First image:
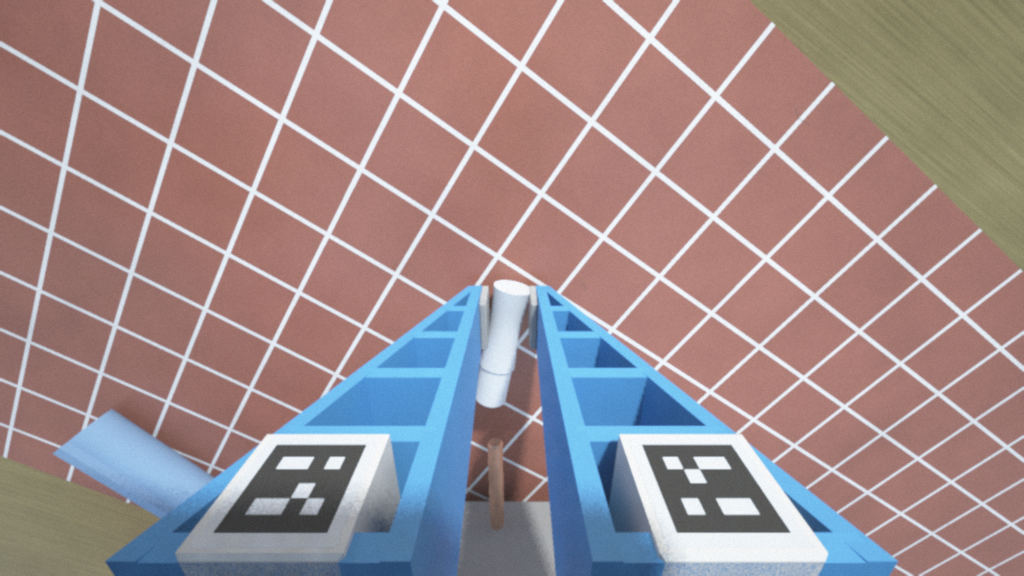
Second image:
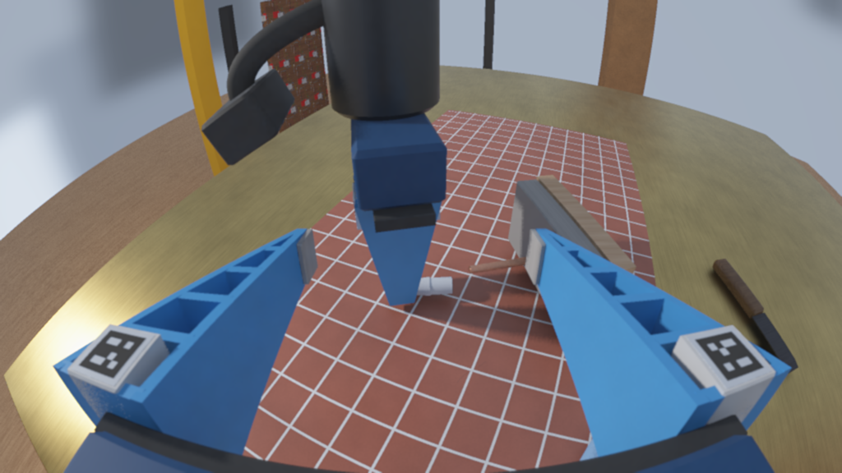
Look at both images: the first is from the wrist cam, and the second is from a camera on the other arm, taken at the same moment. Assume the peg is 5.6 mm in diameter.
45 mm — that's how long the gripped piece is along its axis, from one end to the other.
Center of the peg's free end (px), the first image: [495, 442]
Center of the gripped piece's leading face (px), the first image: [490, 398]
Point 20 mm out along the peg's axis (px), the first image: [494, 397]
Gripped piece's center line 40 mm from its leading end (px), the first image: [510, 301]
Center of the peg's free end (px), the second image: [469, 270]
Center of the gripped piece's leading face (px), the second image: [452, 285]
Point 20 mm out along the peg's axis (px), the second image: [440, 274]
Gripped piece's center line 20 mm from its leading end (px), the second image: [422, 286]
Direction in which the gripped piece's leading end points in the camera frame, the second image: [1.00, -0.05, -0.04]
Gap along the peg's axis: 11.8 mm
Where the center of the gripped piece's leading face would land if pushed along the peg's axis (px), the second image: [468, 282]
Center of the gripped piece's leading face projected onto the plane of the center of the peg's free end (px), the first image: [490, 422]

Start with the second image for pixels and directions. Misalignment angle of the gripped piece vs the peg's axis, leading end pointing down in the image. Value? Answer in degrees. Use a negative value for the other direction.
6

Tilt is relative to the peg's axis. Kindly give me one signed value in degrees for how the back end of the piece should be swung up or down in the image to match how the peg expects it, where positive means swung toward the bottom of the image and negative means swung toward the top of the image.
+6°

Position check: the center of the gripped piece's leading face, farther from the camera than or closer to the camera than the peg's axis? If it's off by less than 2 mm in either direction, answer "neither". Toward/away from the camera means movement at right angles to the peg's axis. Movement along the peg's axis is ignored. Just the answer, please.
Farther

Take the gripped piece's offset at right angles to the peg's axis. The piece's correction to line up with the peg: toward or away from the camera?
Toward

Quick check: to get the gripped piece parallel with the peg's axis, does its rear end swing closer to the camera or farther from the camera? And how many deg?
Closer, 10°

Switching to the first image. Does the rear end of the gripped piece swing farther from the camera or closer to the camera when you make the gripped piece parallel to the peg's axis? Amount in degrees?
Closer, 2°

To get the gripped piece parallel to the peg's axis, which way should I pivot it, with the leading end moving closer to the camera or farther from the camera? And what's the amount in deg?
Farther, 2°

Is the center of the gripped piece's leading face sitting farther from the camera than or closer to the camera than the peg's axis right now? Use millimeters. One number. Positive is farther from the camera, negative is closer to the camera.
10.0

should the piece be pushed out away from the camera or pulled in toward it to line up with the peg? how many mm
pulled in toward the camera, 10.0 mm
